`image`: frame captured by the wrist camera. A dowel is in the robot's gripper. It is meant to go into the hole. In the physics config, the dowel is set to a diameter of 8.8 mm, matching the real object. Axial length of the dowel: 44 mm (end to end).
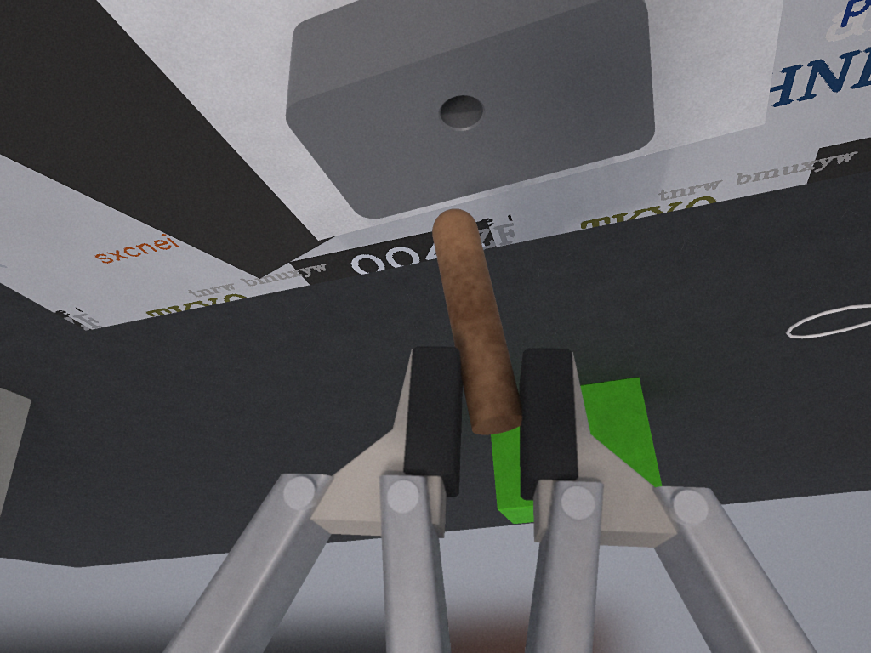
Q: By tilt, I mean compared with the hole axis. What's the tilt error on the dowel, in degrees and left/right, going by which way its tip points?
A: 7° left
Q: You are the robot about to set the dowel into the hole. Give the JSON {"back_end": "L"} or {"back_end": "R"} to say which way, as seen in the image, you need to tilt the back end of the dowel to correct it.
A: {"back_end": "L"}
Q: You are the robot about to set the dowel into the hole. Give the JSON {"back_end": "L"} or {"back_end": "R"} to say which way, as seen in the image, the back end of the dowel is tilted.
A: {"back_end": "R"}
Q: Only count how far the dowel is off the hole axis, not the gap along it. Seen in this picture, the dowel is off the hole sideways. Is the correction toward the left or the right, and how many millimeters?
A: Toward the right, 3.8 mm
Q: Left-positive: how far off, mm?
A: 3.8 mm
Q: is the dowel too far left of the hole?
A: yes
